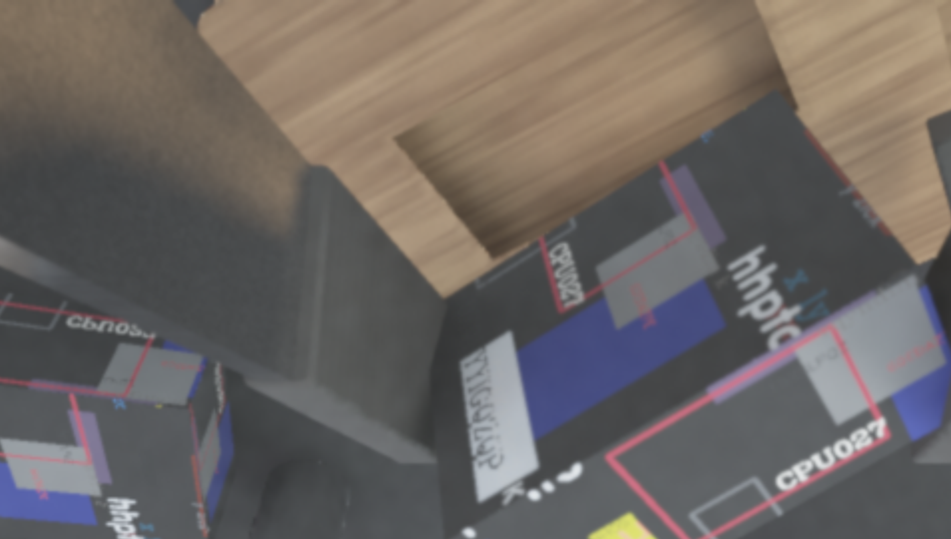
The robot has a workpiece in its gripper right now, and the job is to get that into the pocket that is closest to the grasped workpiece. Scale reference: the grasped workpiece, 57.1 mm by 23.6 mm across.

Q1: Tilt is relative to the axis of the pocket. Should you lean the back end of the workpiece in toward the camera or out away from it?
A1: away
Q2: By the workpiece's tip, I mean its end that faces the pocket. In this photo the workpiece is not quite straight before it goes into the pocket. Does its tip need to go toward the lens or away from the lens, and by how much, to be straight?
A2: Toward the lens, 4°
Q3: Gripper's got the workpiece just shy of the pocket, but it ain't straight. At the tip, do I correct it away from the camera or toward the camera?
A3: Toward
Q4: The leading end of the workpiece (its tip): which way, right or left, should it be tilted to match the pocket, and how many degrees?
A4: Right, 9°
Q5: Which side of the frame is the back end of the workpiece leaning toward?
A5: Right
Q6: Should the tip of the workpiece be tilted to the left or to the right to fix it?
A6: The tip should be tilted to the right.
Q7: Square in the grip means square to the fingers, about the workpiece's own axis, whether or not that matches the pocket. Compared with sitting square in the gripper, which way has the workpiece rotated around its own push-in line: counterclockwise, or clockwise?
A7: It has rotated counterclockwise, by 26 degrees.
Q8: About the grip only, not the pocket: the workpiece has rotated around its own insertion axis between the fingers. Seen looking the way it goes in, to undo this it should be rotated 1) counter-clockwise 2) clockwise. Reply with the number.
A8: 2
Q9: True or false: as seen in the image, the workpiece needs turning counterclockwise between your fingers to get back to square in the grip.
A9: False
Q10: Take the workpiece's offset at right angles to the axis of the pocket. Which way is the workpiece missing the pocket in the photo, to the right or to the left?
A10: It's missing it to the right.
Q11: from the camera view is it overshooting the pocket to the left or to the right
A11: to the right
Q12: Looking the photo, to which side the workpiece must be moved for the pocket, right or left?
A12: Left
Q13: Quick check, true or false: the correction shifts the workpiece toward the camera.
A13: True
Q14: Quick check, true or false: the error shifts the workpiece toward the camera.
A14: False
